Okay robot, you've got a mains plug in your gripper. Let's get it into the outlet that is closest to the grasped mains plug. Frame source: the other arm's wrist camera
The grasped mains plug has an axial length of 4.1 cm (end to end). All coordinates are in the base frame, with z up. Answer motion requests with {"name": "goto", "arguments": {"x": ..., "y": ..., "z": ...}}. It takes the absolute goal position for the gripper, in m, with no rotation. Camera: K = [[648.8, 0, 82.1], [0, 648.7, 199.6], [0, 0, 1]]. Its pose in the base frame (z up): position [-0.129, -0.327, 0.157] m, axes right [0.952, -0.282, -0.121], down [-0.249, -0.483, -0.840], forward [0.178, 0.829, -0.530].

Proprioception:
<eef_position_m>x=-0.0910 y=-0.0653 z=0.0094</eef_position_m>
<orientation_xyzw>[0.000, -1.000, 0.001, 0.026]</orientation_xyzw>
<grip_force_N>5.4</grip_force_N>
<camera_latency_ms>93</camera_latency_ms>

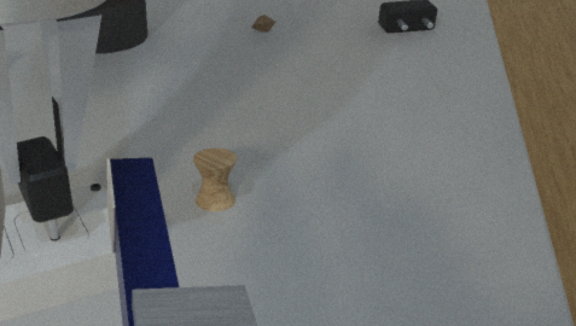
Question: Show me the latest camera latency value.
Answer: 93 ms
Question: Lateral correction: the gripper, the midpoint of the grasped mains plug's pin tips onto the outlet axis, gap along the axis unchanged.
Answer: {"name": "goto", "arguments": {"x": -0.0910, "y": -0.0653, "z": 0.0094}}
